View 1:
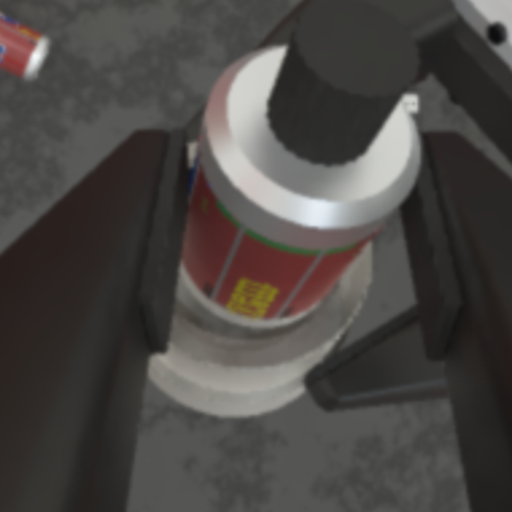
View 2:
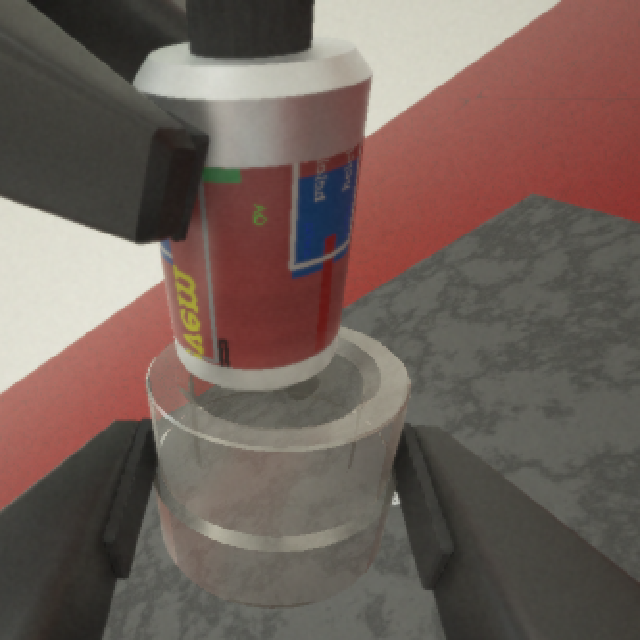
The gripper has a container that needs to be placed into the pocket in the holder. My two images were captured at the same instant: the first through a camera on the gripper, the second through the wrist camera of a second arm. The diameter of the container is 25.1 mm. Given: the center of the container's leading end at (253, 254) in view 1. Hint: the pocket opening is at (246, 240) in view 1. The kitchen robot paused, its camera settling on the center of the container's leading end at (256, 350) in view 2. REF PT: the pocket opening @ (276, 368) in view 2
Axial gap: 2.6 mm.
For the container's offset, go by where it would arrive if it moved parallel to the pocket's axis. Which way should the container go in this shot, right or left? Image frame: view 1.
It should go left.
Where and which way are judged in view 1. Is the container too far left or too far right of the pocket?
right
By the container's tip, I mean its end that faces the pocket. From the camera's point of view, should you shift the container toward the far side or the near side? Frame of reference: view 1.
The far side
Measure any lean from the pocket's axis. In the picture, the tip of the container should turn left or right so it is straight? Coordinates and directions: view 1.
right
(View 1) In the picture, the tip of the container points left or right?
left
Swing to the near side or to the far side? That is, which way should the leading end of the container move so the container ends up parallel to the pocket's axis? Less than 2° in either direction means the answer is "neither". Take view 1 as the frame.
Far side
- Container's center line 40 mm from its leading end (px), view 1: (331, 98)
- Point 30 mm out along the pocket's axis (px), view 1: (266, 144)
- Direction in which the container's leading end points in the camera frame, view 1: [-0.19, 0.50, 0.85]
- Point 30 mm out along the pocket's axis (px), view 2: (285, 144)
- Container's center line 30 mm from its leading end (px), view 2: (252, 123)
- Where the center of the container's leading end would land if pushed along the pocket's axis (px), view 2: (256, 364)
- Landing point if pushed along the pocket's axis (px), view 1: (251, 260)
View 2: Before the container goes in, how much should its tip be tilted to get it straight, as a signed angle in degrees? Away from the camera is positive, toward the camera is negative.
-7°
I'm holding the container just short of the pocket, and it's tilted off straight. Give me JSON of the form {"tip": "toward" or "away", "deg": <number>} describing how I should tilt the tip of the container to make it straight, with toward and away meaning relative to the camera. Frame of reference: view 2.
{"tip": "toward", "deg": 7}
